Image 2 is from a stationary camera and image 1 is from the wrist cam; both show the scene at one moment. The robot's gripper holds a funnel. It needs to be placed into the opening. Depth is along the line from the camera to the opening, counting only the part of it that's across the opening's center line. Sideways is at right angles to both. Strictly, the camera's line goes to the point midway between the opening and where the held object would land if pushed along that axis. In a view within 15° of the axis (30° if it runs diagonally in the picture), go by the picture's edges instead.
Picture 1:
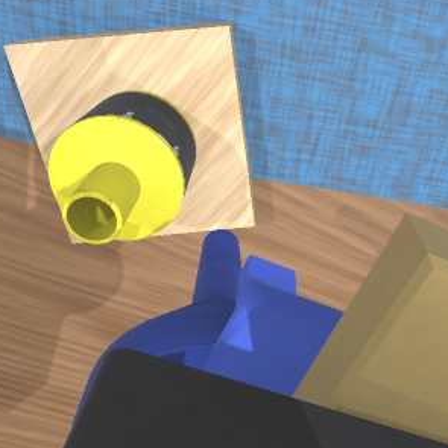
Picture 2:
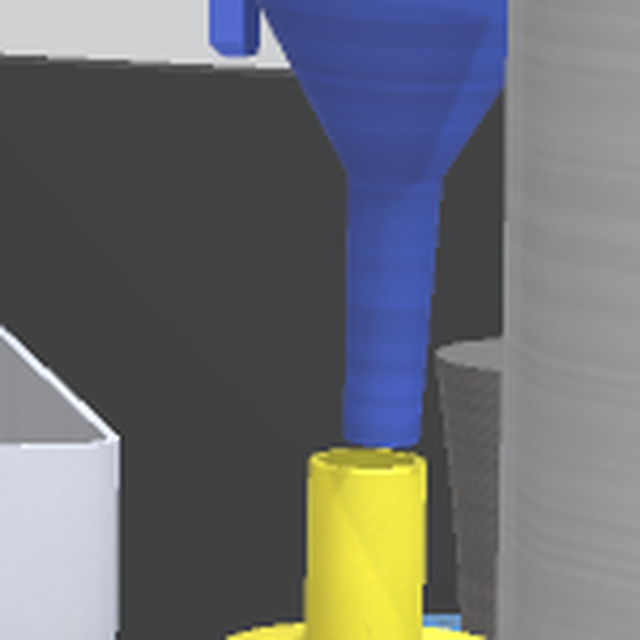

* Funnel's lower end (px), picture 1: [221, 245]
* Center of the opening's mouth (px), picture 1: [92, 219]
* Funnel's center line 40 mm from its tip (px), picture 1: [218, 322]
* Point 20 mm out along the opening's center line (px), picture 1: [71, 249]
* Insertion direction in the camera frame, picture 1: [-0.06, -0.50, 0.86]
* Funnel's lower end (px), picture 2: [381, 438]
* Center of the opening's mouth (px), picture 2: [367, 459]
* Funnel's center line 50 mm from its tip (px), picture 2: [398, 102]
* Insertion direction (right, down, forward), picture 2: [-0.02, 0.99, 0.15]
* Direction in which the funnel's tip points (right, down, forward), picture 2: [-0.04, 0.98, 0.19]
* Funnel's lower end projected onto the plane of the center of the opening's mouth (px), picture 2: [379, 511]
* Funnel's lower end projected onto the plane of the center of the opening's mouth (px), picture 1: [223, 229]

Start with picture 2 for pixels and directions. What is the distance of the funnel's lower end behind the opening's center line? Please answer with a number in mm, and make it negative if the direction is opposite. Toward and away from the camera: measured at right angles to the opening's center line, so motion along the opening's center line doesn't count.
-42

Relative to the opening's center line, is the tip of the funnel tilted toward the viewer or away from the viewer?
Away

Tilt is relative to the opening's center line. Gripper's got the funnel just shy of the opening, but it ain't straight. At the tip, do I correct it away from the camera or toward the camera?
Toward

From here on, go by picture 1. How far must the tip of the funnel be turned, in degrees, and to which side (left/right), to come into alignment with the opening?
2 degrees, right

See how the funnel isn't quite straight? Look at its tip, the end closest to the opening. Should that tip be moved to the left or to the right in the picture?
Right
